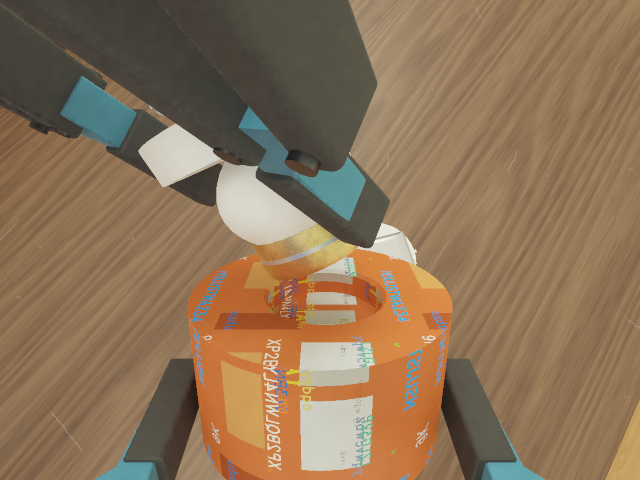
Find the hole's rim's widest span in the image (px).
115 px
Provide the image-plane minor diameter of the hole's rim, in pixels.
53 px
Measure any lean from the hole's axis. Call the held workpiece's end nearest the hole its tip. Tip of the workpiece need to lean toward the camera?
No
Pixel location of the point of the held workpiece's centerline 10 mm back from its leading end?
[303, 221]
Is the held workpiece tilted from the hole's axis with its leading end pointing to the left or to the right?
right
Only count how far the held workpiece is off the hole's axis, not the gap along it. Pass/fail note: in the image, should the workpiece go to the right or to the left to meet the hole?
To the right
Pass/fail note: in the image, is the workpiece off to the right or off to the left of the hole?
Off to the left
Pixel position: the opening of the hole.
[325, 293]
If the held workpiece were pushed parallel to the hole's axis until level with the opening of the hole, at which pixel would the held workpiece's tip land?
[318, 290]
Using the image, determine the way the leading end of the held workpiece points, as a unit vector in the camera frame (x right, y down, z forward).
[0.41, 0.88, 0.25]
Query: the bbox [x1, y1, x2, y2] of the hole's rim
[267, 270, 382, 322]
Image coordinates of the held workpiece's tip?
[318, 253]
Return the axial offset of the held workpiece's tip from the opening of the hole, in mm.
11 mm
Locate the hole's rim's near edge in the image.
[325, 322]
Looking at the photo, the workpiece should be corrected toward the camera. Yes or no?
Yes
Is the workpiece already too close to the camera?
No
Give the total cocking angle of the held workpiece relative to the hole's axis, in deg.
24°
